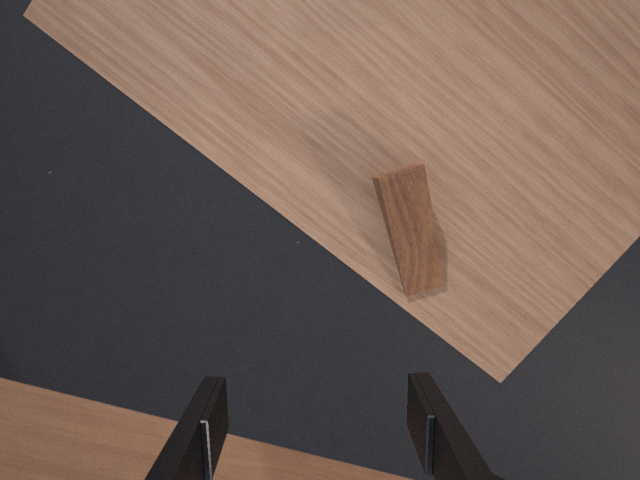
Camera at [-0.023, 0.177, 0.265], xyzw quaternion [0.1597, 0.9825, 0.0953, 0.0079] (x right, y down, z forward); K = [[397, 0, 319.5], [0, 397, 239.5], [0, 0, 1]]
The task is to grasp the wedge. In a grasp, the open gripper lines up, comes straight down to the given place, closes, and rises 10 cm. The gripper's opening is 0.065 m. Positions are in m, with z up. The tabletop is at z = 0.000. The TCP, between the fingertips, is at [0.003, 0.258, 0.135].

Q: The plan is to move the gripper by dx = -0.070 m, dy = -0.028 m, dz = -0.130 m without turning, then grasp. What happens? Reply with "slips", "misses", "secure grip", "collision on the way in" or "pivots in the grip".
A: secure grip

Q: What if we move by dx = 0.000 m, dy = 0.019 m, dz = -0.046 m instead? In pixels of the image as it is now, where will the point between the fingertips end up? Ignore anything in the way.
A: [329, 379]

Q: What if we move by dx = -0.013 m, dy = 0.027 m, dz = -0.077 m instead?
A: [353, 354]

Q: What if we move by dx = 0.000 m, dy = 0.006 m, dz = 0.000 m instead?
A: [322, 413]
